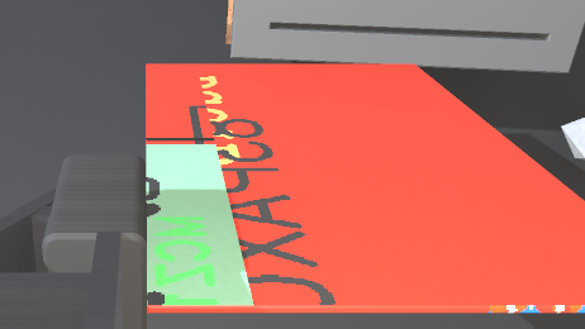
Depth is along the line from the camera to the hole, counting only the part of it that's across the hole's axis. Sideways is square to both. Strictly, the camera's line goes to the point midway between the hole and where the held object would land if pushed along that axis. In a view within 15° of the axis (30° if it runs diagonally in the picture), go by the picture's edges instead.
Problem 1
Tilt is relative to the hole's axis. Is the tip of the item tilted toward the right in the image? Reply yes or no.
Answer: no
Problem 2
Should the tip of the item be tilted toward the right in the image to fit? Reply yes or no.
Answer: yes
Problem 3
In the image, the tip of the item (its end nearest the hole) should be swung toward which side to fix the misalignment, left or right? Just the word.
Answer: right
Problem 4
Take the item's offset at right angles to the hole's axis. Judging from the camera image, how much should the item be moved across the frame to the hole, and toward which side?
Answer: 24.3 mm toward the right
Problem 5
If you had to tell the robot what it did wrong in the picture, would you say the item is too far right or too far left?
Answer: I'd say it's too far left.
